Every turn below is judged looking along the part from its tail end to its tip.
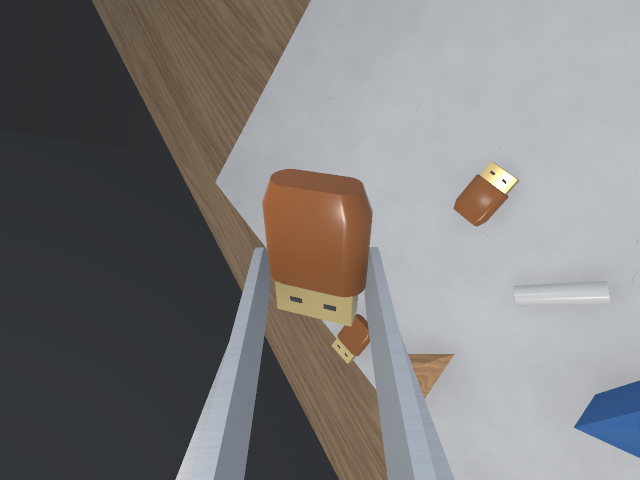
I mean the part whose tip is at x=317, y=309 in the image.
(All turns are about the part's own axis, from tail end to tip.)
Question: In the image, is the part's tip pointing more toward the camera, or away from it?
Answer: Away
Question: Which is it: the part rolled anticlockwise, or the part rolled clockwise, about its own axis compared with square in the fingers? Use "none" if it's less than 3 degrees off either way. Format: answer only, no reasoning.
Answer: Clockwise
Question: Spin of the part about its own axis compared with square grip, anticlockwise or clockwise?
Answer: Clockwise
